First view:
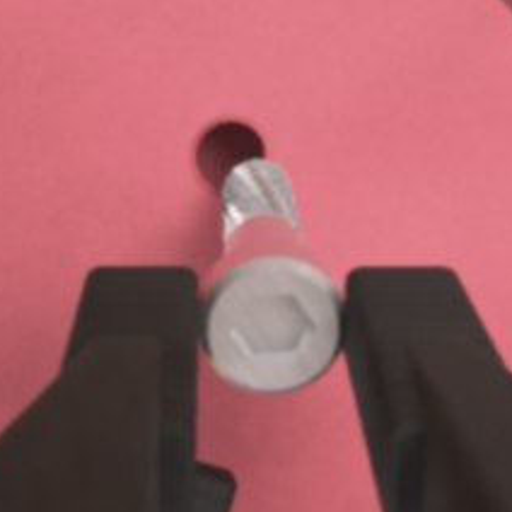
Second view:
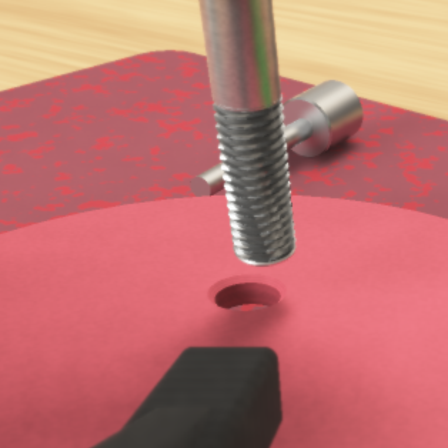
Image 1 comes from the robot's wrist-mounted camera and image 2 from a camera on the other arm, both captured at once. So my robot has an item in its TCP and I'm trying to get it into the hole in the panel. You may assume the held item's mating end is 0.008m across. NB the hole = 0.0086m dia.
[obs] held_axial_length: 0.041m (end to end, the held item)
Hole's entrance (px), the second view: [247, 292]
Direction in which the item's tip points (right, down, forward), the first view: [0.00, -0.35, 0.94]
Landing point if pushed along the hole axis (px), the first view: [252, 182]
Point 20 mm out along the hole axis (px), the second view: [235, 146]
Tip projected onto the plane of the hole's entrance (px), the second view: [268, 300]
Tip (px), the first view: [257, 192]
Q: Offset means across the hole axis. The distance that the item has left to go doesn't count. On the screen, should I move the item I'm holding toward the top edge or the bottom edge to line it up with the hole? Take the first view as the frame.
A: top
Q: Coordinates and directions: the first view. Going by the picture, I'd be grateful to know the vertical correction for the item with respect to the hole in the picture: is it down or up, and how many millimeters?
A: Up, 3.0 mm
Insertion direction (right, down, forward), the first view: [-0.05, -0.23, 0.97]
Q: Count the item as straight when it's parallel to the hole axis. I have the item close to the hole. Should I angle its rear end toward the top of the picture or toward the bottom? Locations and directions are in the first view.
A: Top
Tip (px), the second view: [265, 250]
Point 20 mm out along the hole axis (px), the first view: [244, 182]
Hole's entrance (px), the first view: [231, 158]
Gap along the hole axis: 7.2 mm
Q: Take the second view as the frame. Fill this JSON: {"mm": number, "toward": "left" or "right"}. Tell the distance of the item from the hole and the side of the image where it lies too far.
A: {"mm": 2.7, "toward": "right"}
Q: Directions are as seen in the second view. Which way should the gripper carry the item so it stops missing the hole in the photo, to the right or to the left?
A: It should carry it to the left.
